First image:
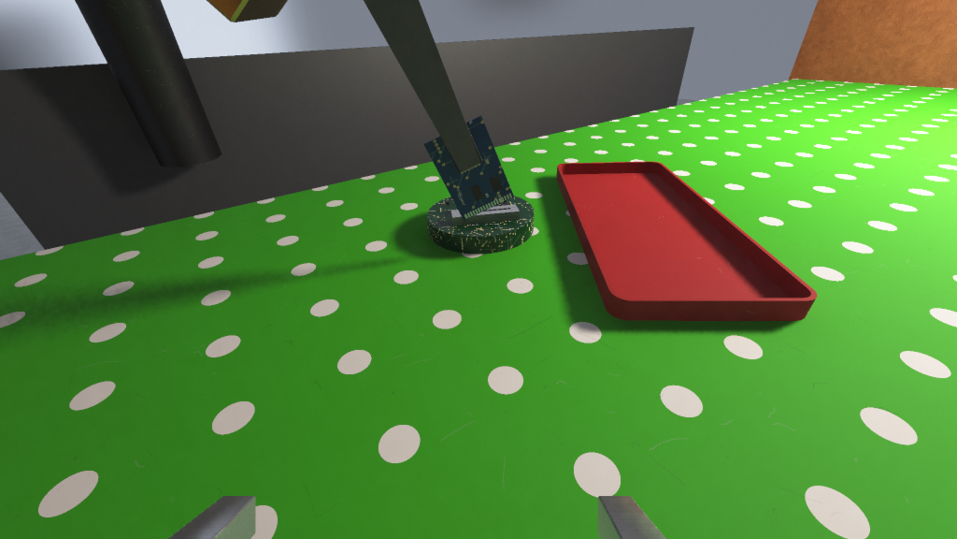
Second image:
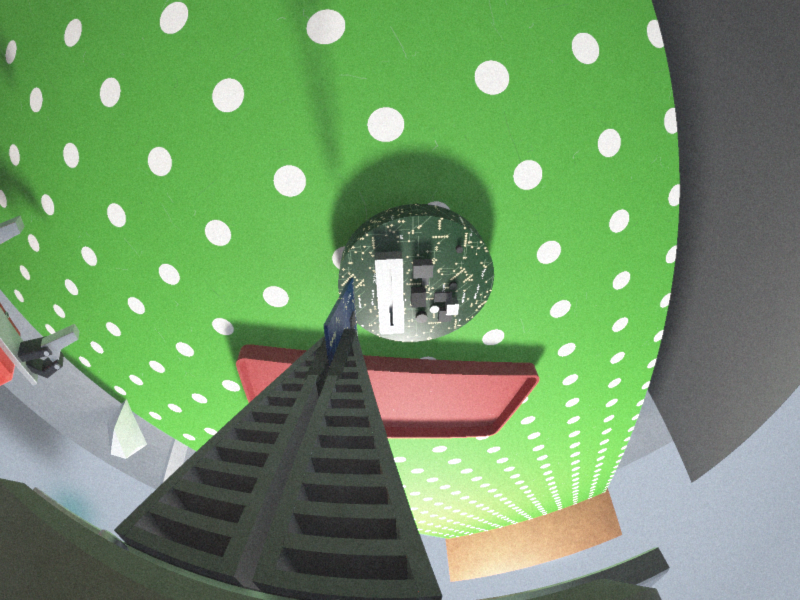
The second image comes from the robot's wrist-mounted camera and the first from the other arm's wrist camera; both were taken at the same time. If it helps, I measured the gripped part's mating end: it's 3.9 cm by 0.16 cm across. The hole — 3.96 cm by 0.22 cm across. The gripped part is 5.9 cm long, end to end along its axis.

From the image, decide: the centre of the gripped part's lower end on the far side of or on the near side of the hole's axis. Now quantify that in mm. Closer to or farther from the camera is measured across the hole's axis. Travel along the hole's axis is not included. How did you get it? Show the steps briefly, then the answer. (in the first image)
The first image: tip at (488, 208), hole at (484, 210)
The second image: tip at (354, 314), hole at (390, 299)
Let g be the gap along the axis, d the offset away from the first image's camera, and s the offset to the right in the first image
s ≈ 2.7 mm
In the first image it looks 1.6 mm out along the axis: 0.91 g + 0.41 d = 1.6
In the second image it looks -18.6 mm across the axis (right is positive): 0.99 d - 0.16 s = -18.6
Solving: g = 10.0 mm, d = -18.4 mm
=> near side, 18.4 mm
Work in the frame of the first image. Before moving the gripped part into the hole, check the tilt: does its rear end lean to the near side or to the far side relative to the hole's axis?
near side
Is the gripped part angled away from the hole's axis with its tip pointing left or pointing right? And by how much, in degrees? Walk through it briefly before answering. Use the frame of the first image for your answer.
Tip at (488, 208)
30 mm back along its center line: (471, 171)
If it were straight, that would be at (487, 166)
The difference has a component of 16.3 px left
At about 1.52 px/mm, that's 16.3 / 1.52 = 10.7 mm
Its rear end leans asin(10.7 / 30) = 21° that way, so its tip points right
=> right, 21 degrees
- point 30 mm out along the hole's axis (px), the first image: (483, 172)
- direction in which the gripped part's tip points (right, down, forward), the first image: [0.39, 0.71, 0.58]
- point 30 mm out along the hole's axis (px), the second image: (393, 342)
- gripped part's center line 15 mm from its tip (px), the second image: (350, 326)
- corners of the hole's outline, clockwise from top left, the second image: (386, 269), (391, 268), (393, 326), (389, 326)
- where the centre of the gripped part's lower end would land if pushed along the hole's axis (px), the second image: (355, 301)
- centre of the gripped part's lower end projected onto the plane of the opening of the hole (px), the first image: (488, 221)
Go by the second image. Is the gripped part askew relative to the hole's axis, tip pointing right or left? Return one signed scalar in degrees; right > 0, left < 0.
4
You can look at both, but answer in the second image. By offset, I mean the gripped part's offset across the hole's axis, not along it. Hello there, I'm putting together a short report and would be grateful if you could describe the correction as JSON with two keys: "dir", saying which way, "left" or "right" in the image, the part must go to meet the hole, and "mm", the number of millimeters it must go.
{"dir": "right", "mm": 18.6}
